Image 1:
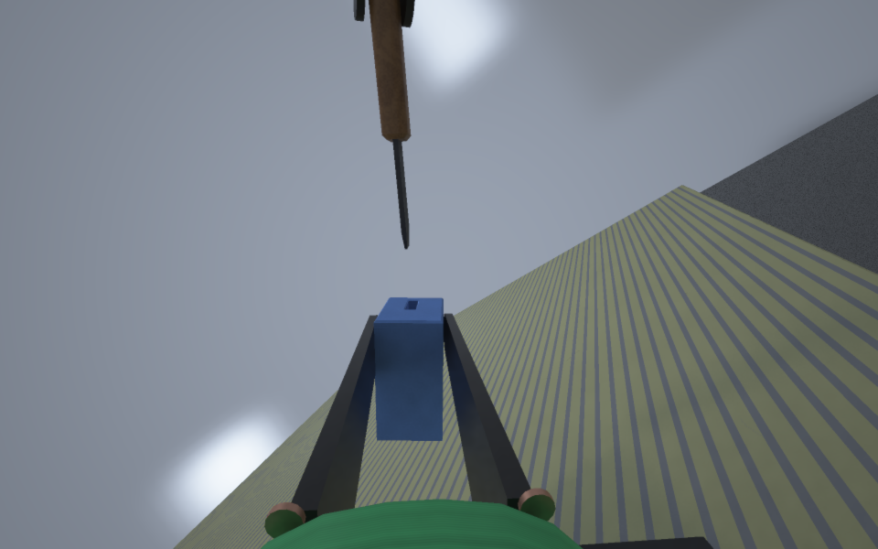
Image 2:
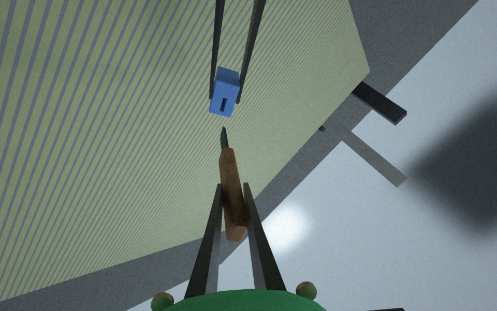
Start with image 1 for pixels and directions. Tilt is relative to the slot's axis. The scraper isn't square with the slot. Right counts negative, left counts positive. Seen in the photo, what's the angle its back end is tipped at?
5°
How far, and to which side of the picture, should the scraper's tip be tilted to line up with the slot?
5° to the left
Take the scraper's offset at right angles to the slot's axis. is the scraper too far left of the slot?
yes
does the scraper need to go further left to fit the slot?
no
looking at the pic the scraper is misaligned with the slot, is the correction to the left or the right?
to the right
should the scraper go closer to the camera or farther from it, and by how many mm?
closer to the camera, 19.2 mm
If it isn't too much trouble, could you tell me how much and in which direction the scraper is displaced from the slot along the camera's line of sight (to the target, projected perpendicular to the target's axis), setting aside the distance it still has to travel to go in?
19.2 mm away from the camera
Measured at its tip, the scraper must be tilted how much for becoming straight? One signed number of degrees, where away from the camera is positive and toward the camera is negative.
-4°
